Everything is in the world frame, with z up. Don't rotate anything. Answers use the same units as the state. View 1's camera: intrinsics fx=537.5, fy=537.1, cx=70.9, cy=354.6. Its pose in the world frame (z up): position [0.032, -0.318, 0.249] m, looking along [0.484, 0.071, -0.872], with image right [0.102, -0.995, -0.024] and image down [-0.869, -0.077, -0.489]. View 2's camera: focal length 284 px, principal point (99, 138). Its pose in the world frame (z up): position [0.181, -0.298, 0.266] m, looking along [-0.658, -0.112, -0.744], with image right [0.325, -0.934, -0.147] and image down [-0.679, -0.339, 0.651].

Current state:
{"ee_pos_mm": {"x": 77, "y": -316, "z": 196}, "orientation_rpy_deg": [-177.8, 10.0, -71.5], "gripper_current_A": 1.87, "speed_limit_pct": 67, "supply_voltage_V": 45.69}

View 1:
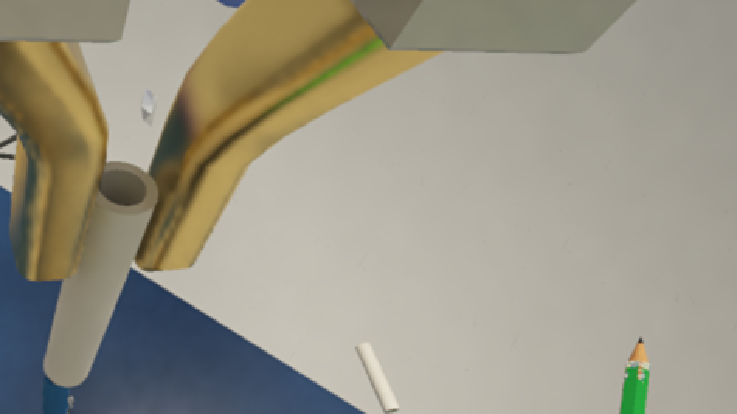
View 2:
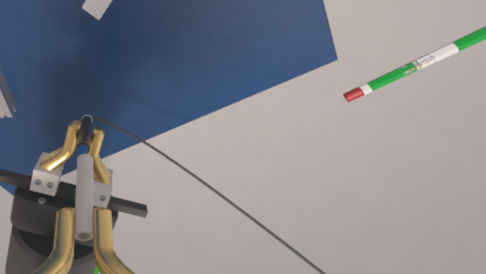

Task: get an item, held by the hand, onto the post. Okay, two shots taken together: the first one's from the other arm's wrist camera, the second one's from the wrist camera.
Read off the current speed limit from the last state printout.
67%

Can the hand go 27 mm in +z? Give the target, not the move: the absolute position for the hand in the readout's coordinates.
{"x": 77, "y": -316, "z": 223}

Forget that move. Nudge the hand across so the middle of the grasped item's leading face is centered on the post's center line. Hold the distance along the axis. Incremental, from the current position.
{"x": 0, "y": 2, "z": 0}
